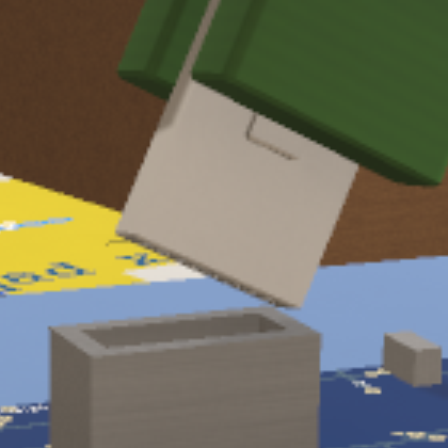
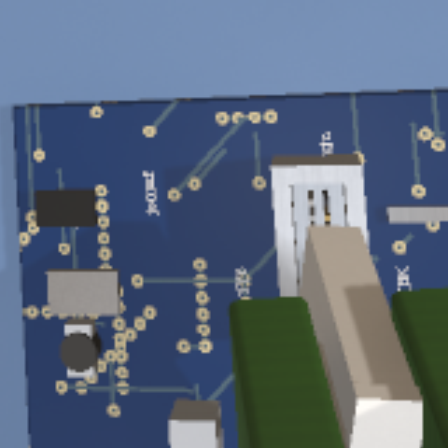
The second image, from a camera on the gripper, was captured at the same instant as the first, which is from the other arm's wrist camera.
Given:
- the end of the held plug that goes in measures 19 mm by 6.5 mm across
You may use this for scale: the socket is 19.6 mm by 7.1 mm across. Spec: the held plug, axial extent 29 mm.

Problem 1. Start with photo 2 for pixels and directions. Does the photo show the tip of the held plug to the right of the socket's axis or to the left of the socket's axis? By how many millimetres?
right, 0.2 mm
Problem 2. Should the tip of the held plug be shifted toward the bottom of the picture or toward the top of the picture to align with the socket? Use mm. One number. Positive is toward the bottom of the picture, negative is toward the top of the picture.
-2.3
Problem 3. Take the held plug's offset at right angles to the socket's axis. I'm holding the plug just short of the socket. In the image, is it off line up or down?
down
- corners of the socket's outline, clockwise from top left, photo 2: x=290, y=184, x=344, y=183, x=356, y=333, x=301, y=332
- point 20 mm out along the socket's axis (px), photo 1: x=187, y=132
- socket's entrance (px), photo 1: x=184, y=330
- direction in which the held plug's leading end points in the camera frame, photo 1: [-0.38, 0.92, -0.06]
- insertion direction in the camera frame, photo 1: [-0.02, 0.96, 0.28]
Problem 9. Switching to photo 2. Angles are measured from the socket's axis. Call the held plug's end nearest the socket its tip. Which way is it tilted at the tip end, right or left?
left
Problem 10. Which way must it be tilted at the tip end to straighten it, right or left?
right
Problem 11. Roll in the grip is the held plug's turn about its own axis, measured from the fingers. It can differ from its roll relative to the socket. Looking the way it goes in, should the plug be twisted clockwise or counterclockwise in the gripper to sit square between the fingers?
It should be twisted counterclockwise in the gripper.
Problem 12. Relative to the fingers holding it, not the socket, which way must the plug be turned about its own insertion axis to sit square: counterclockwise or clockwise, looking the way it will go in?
Counterclockwise
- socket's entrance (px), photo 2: x=322, y=257
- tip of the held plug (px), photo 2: x=325, y=285
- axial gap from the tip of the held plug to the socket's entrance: 5.7 mm
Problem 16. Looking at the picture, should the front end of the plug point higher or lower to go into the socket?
lower
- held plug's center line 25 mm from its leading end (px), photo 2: x=370, y=441
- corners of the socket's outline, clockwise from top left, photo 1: x=80, y=330, x=258, y=312, x=288, y=329, x=106, y=348
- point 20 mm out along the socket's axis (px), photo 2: x=325, y=293
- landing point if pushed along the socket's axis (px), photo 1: x=206, y=327
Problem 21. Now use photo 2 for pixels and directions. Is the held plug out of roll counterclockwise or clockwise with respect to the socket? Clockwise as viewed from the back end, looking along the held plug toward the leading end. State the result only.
clockwise
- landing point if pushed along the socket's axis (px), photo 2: x=324, y=275
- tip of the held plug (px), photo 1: x=206, y=272
